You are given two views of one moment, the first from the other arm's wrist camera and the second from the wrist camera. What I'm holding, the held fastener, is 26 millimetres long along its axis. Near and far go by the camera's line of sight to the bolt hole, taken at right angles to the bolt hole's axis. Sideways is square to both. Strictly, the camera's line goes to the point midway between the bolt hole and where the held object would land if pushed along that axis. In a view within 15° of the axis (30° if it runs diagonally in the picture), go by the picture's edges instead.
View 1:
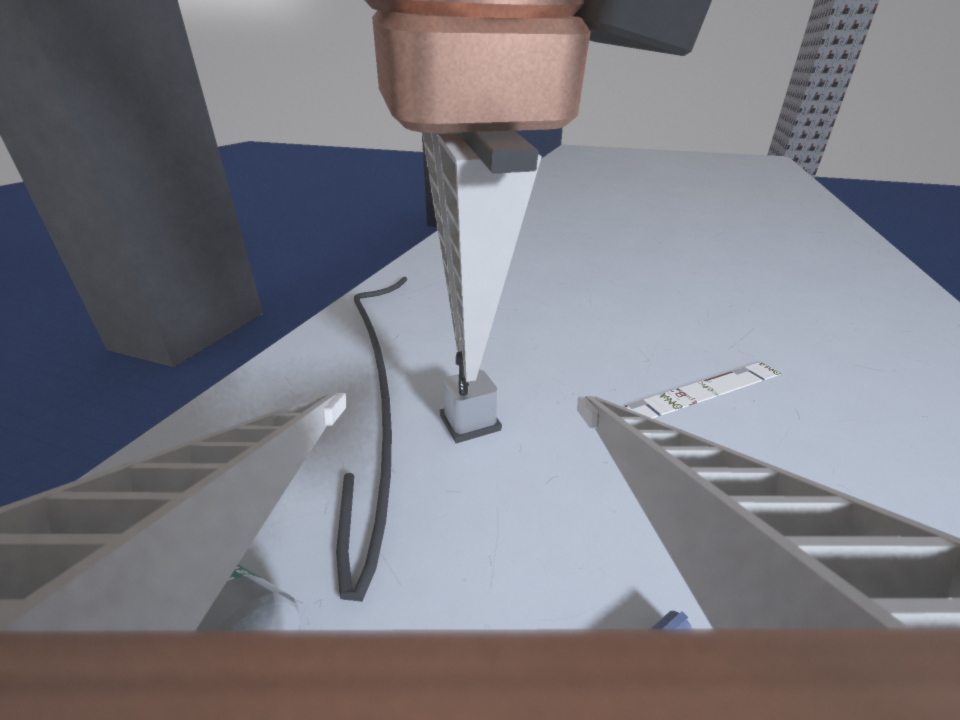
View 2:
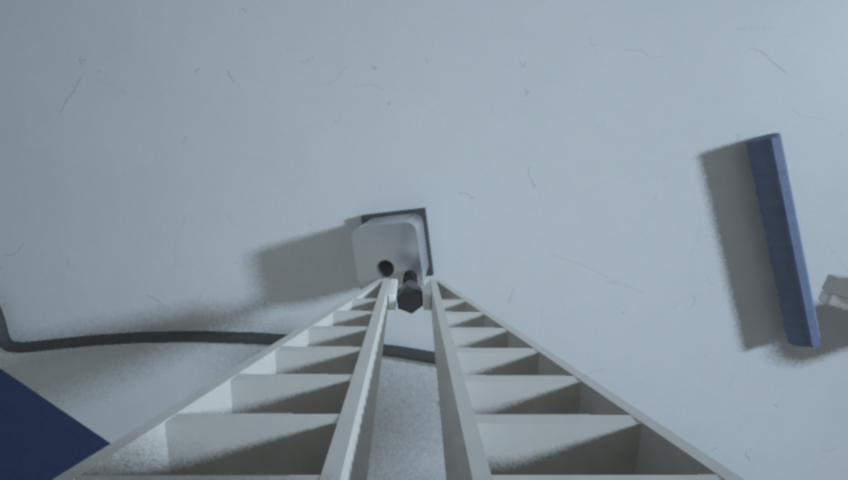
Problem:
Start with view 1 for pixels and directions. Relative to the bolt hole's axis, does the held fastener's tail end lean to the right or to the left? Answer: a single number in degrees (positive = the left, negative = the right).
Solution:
-1
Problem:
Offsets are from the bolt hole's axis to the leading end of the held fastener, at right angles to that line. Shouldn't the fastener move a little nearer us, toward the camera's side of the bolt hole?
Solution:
No
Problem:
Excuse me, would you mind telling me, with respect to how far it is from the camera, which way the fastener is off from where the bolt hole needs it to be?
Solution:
Too near the camera
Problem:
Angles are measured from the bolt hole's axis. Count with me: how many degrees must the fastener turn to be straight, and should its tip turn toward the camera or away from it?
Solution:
7 degrees, toward the camera.
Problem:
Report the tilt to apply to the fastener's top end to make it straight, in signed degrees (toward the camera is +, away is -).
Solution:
-7°
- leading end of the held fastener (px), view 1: (463, 392)
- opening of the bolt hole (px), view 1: (463, 384)
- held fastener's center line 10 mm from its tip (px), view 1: (463, 378)
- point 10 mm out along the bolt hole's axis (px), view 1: (462, 369)
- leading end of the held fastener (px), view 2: (410, 276)
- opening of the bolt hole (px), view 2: (385, 268)
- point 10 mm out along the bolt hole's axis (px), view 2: (380, 276)
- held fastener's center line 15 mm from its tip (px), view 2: (409, 289)
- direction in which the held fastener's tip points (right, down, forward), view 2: [-0.03, -0.21, 0.98]
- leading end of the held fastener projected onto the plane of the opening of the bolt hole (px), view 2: (410, 275)
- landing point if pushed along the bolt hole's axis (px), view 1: (463, 394)
